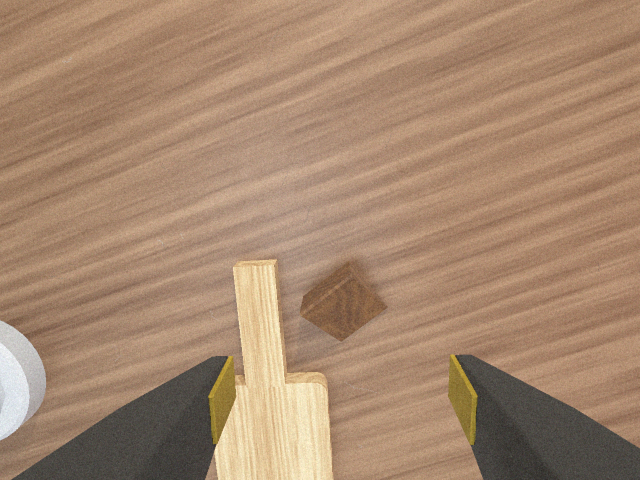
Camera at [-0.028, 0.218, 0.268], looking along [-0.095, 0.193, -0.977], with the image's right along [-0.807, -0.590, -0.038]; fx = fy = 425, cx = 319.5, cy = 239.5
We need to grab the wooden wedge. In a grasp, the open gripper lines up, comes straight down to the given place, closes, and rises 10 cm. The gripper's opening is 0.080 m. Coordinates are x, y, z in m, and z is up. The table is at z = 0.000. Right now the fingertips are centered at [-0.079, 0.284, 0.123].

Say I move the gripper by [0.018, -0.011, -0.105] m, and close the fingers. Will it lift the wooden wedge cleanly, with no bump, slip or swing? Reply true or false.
false

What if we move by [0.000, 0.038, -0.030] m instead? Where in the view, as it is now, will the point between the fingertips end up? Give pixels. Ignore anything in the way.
[290, 400]

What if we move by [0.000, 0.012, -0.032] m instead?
[324, 357]

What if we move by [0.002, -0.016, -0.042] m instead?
[357, 300]

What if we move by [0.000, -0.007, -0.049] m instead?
[348, 312]
